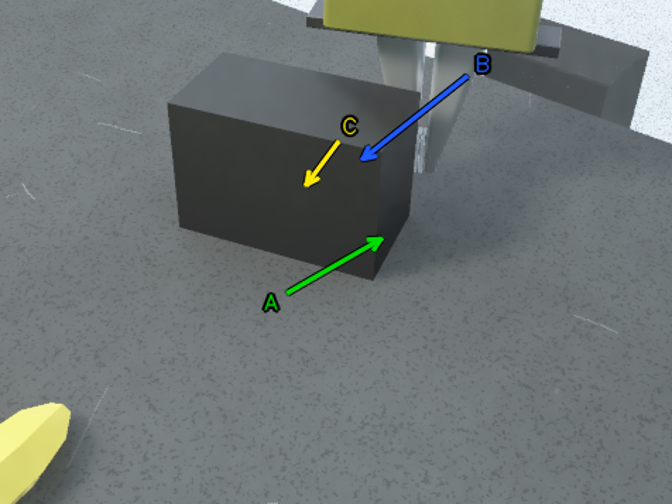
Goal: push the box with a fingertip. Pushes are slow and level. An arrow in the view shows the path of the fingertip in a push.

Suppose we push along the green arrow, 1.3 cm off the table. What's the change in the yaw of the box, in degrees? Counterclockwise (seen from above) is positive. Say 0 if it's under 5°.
23
